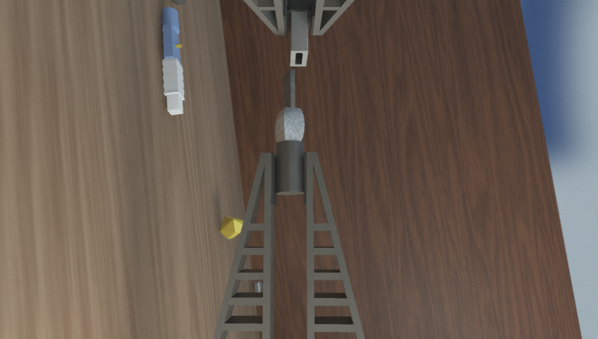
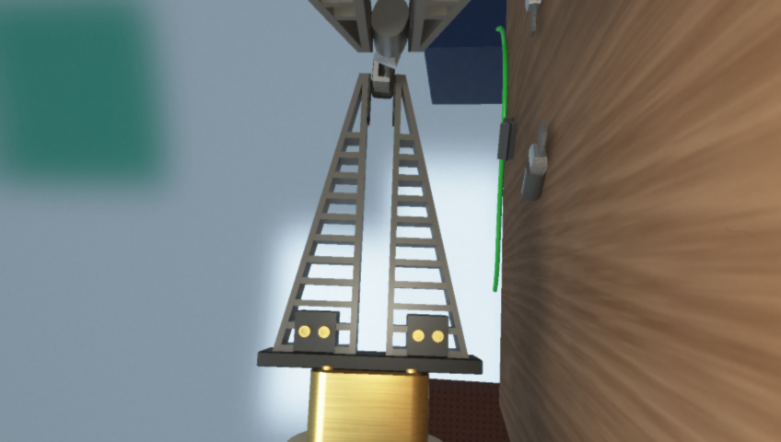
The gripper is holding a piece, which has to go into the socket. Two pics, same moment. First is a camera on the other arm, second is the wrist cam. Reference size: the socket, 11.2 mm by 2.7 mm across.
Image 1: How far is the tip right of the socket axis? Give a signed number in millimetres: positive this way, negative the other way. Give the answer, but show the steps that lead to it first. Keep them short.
Tip at (288, 73), socket at (298, 58)
Gap along the axis ≈ 8.4 mm
Pushed straight in, it lands at (288, 55)
Its miss has a component of 10.2 px left
Scale that way ≈ 2.26 px/mm
Offset = 10.2 / 2.26 = 4.5 mm
Answer: -4.5
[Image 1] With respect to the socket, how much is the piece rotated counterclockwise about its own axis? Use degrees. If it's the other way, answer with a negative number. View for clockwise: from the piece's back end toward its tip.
-17
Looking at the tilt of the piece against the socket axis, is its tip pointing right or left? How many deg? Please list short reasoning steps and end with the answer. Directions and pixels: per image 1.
Tip at (288, 73)
50 mm back along its center line: (290, 187)
If it were straight, that would be at (288, 188)
The difference has a component of 1.3 px right
At about 2.42 px/mm, that's 1.3 / 2.42 = 0.5 mm
Its back end leans asin(0.5 / 50) = 1° that way, so its tip points left
Answer: 1 deg left
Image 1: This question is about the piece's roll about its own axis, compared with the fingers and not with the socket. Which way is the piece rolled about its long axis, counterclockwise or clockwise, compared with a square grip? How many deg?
22 deg clockwise
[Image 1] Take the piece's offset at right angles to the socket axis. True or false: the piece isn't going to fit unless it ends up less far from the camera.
False
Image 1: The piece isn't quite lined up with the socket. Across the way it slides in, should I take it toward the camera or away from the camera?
away
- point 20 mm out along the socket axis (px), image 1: (299, 101)
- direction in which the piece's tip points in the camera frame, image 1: [-0.02, -0.99, 0.17]
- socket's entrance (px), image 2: (382, 63)
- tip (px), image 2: (392, 66)
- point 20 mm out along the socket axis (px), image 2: (381, 47)
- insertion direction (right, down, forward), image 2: [0.01, 0.01, 1.00]
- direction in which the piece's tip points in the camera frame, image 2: [0.02, 0.00, 1.00]
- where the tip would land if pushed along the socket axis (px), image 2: (392, 72)
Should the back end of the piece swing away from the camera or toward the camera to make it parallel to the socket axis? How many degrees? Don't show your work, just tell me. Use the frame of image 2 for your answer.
1 deg away
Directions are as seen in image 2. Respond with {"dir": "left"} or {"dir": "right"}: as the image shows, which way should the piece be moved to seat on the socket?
{"dir": "left"}
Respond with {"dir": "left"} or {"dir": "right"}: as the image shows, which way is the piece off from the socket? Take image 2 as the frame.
{"dir": "right"}
